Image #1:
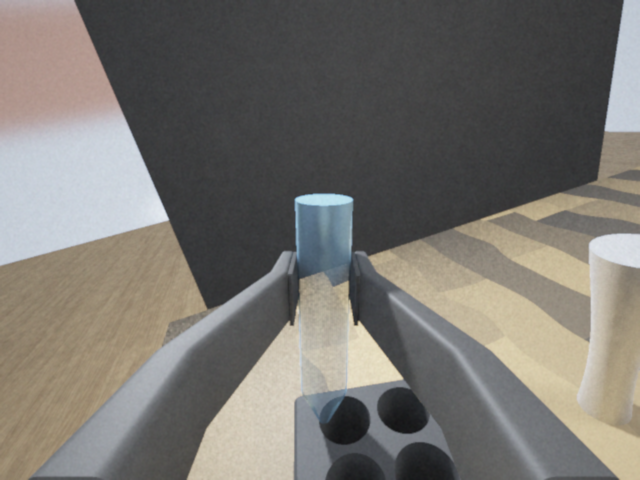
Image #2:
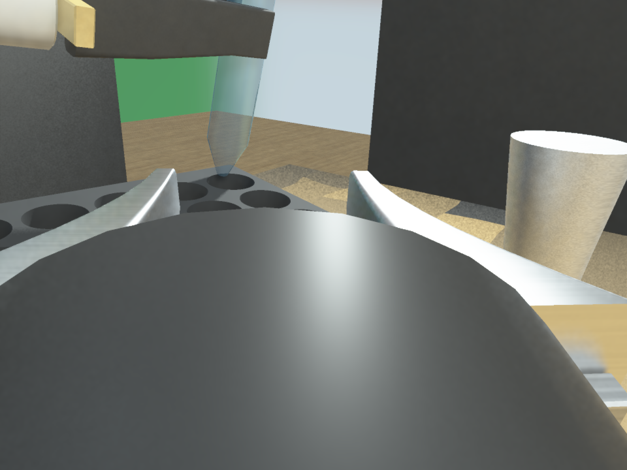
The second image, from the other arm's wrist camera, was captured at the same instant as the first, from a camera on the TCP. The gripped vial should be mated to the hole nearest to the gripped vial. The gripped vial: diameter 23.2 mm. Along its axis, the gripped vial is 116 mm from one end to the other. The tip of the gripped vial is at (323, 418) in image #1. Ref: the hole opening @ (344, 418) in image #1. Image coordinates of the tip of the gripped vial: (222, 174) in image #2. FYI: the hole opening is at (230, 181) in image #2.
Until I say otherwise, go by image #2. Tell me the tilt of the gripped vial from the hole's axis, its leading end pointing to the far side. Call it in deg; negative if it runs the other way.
3.5
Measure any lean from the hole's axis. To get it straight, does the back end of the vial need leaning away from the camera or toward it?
Away from the camera
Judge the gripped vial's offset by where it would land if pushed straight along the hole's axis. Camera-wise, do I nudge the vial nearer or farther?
nearer
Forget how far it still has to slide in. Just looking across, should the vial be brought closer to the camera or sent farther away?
closer
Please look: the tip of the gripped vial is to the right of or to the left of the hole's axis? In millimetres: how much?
Left, 5.0 mm
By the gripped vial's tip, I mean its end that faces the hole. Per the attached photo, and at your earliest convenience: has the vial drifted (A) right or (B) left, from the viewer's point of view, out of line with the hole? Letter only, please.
B
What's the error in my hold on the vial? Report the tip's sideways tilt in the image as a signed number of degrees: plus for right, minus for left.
-7.6°
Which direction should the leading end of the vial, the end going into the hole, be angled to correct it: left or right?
right
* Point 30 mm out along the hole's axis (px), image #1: (338, 376)
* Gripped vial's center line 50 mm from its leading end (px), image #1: (323, 337)
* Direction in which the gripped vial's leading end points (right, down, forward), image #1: [0.00, 0.95, 0.31]
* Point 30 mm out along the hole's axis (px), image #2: (232, 128)
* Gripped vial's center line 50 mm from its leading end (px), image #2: (236, 89)
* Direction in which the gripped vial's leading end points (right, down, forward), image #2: [-0.24, 0.86, 0.46]
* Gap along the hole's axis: 0.6 mm
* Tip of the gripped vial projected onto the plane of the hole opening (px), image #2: (222, 175)
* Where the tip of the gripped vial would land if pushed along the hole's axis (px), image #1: (324, 419)
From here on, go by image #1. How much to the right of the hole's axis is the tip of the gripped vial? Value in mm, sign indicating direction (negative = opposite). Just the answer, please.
-10.6
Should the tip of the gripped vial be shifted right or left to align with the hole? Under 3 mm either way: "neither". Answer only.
Right
